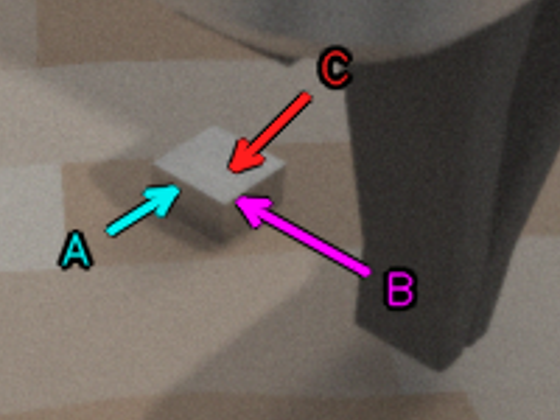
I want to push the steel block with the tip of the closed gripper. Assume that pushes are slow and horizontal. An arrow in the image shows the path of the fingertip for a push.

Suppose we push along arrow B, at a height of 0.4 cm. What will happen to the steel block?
It slides along with almost no turn.
